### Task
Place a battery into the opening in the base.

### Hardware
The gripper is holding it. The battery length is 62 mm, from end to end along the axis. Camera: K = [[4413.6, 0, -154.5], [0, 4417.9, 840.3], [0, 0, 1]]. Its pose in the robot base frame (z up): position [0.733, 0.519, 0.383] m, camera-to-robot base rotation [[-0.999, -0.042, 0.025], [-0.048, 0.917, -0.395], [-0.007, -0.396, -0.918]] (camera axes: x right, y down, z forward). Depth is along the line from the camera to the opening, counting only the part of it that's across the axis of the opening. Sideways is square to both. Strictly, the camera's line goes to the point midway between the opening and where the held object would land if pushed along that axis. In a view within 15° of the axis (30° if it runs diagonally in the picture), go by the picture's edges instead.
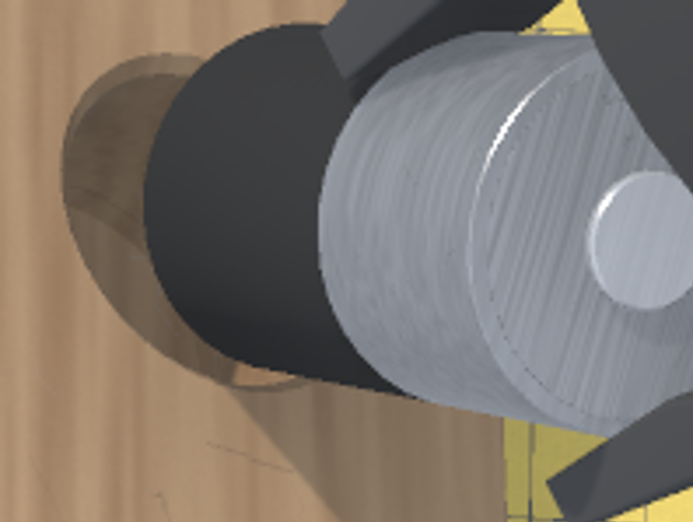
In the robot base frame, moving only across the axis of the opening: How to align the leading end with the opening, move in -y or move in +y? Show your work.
Move down in the image ≈ -2.9 mm, along [-0.65, 0.67, -0.36]
Move away from the camera ≈ 0.5 mm, along [-0.57, -0.75, -0.34]
y: -2.9 × 0.67 + 0.5 × -0.75 = -2.3 mm
Answer: -y
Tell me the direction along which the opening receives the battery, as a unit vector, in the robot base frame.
[0.50, 0.01, -0.87]
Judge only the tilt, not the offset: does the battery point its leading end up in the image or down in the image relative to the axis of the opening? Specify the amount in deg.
20° up
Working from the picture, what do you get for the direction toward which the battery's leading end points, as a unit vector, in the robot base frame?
[0.41, -0.51, -0.75]
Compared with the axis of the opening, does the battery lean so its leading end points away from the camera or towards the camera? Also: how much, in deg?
25° away
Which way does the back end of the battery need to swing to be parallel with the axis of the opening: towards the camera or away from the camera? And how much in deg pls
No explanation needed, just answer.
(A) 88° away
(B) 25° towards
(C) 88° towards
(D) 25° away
D
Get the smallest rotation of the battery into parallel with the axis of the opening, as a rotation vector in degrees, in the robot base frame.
[27, -1, 16]
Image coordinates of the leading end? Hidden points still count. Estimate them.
(296, 198)
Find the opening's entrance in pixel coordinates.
(219, 221)
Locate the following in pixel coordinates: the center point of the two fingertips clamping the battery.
(538, 249)
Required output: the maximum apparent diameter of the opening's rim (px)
344
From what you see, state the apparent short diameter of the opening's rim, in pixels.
245
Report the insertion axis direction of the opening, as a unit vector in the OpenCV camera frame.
[-0.49, 0.33, 0.81]
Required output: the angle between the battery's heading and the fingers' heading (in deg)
30
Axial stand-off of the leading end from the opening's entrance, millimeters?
10.5 mm
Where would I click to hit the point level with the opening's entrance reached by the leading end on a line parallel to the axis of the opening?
(235, 247)
